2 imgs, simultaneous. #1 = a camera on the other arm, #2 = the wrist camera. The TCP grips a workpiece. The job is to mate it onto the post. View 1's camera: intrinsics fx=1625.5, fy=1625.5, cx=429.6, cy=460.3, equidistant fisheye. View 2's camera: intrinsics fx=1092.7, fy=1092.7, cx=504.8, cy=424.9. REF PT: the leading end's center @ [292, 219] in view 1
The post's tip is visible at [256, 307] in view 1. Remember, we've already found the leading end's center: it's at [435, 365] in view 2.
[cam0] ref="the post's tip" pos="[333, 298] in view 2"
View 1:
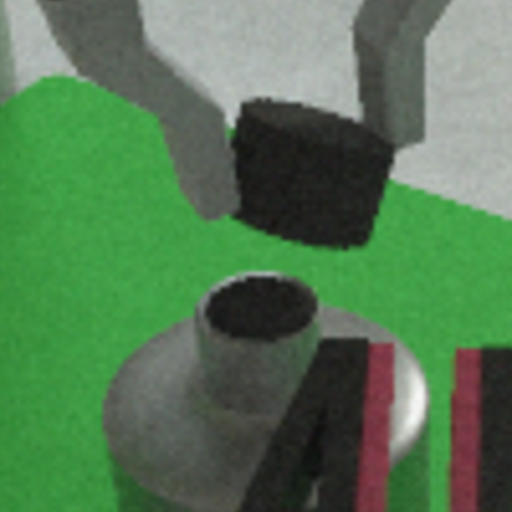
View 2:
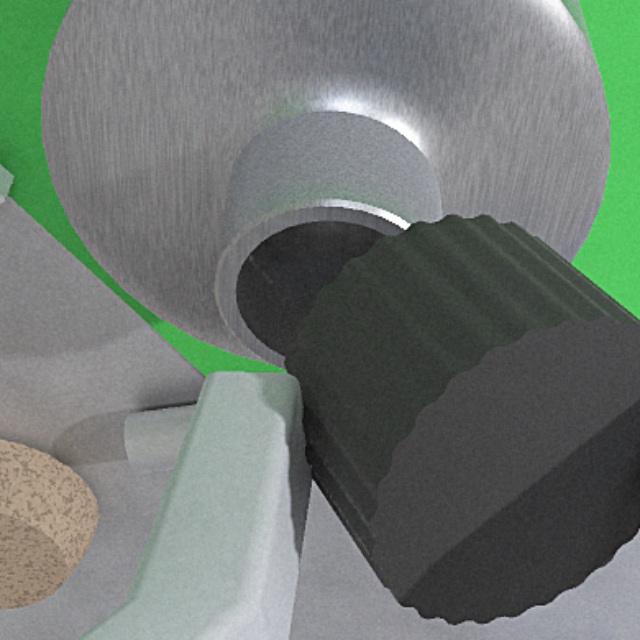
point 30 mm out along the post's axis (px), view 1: [246, 186]
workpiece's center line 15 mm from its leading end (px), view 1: [311, 151]
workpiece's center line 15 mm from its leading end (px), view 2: [508, 445]
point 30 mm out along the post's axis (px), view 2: [328, 501]
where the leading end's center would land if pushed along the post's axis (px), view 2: [428, 267]
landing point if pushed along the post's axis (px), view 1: [296, 281]
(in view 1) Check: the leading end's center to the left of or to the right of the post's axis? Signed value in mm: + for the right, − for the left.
+9
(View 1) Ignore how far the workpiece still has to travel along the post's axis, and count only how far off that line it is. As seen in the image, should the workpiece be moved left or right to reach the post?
Left
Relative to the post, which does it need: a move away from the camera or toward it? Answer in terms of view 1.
toward
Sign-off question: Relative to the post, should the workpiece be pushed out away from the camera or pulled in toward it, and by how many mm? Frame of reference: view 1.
In toward the camera, 8 mm
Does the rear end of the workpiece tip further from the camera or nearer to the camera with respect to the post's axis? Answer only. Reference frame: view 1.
further
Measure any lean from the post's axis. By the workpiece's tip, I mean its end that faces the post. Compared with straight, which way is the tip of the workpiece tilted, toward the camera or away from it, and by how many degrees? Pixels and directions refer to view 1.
Toward the camera, 17°
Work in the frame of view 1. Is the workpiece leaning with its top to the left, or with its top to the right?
Top to the right
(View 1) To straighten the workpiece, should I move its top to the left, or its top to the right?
Top to the left
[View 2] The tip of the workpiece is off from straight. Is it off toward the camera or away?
away
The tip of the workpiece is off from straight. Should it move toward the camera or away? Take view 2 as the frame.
toward
